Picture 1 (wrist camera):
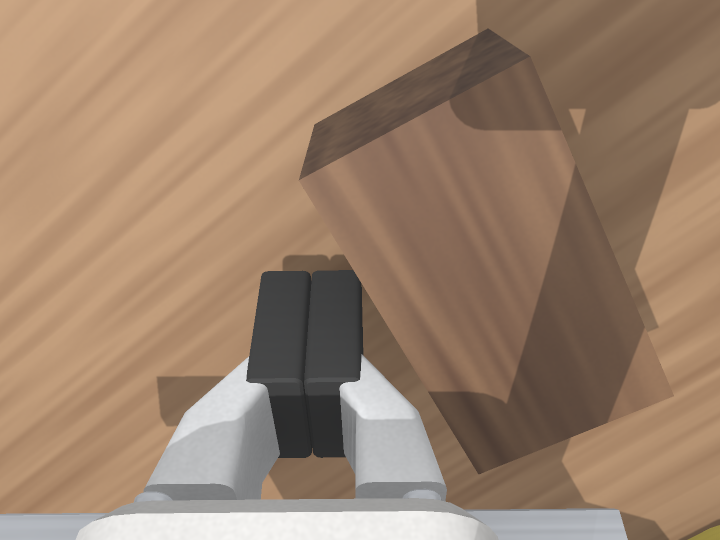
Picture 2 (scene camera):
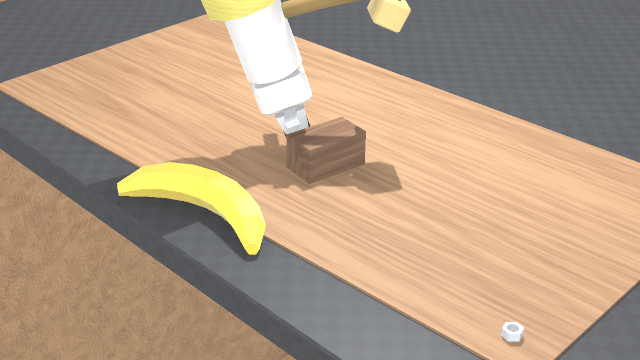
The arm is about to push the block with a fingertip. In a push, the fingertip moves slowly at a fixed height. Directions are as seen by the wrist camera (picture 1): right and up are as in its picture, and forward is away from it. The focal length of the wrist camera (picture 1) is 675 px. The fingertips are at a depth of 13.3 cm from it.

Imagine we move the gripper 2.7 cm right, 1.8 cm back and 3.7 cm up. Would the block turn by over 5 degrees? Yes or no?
Yes

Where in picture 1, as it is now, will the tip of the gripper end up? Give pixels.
(466, 103)

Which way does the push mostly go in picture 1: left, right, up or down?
up

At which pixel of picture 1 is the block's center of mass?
(483, 251)
